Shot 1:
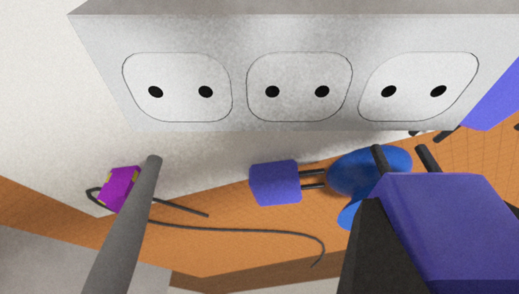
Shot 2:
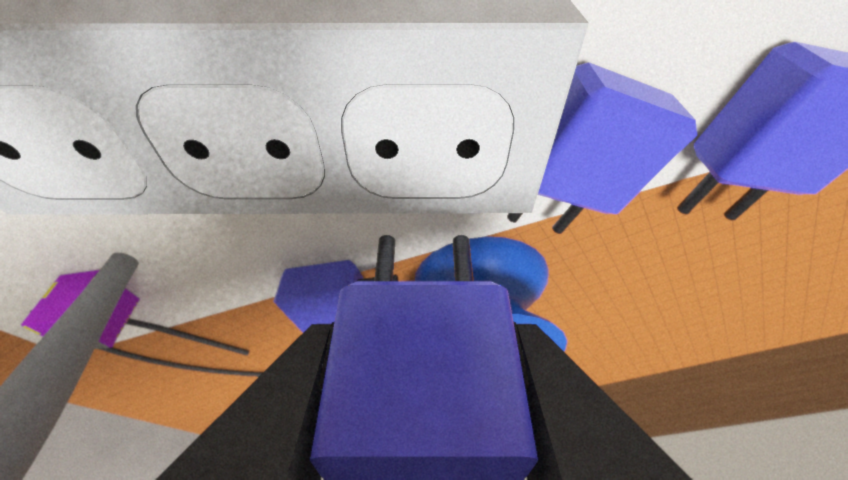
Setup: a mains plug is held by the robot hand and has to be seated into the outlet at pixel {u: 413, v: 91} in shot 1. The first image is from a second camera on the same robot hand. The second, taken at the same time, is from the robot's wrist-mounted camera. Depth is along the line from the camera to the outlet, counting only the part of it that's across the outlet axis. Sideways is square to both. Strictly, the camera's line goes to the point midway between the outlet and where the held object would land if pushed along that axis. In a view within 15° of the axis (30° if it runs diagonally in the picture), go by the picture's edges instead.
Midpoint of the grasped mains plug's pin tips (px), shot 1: (396, 146)
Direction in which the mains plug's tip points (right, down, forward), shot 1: [0.00, -0.75, 0.66]
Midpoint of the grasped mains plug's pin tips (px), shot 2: (424, 239)
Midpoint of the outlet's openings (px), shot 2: (427, 149)
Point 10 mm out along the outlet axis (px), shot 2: (427, 176)
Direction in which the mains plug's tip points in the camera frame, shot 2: [0.00, -0.75, 0.66]
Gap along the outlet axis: 9.6 mm
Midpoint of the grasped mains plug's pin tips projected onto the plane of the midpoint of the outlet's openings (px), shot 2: (423, 213)
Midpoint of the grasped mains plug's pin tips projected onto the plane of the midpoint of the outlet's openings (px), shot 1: (388, 130)

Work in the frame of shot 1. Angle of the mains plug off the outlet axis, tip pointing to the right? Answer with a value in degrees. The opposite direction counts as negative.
0

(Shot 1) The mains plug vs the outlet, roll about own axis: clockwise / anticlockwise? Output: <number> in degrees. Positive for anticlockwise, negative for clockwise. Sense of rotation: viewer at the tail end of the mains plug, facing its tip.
0

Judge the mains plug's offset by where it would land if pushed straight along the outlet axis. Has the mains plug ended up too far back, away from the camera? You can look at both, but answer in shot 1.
Yes

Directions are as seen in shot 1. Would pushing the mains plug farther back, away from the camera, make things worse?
Yes

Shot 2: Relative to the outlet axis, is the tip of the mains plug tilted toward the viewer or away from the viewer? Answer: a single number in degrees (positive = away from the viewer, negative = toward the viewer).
0
